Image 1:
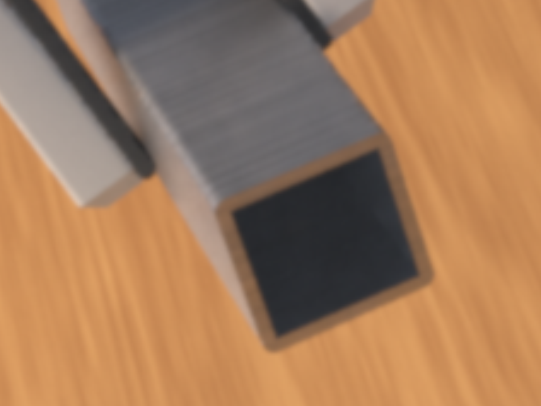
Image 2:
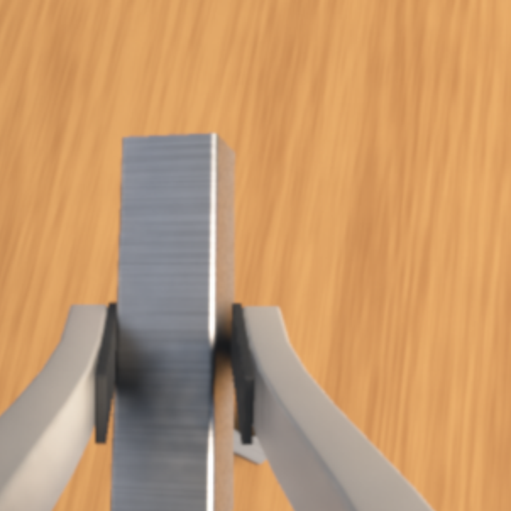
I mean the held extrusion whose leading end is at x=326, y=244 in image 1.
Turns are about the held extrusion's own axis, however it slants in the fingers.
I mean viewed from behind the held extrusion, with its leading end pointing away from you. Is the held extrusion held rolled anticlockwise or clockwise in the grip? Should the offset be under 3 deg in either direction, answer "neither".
Anticlockwise
